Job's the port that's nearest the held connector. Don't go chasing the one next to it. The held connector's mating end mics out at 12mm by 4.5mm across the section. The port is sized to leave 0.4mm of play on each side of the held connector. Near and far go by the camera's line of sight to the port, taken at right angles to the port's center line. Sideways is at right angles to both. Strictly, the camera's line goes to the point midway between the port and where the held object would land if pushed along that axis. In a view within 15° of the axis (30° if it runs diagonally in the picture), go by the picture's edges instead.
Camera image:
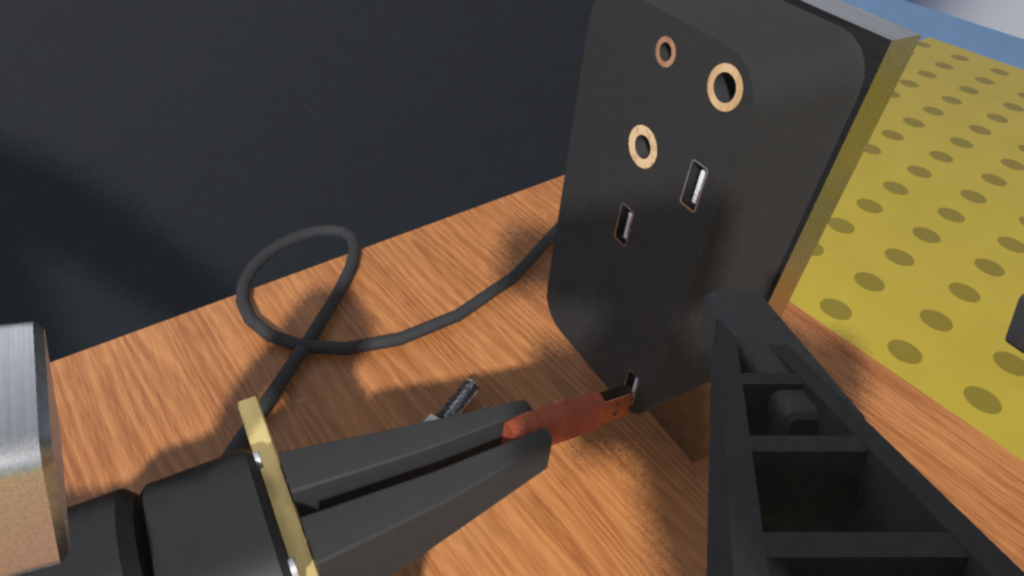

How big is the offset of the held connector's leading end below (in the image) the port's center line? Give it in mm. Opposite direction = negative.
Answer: 3.4
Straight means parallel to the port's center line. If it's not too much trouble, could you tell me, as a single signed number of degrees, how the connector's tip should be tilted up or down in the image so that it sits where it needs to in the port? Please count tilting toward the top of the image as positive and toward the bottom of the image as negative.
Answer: +4°
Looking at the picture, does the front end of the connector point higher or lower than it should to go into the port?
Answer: lower
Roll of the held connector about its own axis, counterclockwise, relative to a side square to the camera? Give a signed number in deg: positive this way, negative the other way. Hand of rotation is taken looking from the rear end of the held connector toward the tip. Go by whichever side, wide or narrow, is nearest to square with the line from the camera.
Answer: 32
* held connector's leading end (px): [626, 399]
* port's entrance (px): [630, 386]
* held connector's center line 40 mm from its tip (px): [524, 434]
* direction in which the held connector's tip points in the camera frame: [0.89, -0.21, 0.40]
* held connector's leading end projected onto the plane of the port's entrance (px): [633, 396]
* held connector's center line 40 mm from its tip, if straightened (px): [527, 443]
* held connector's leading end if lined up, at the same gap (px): [624, 389]
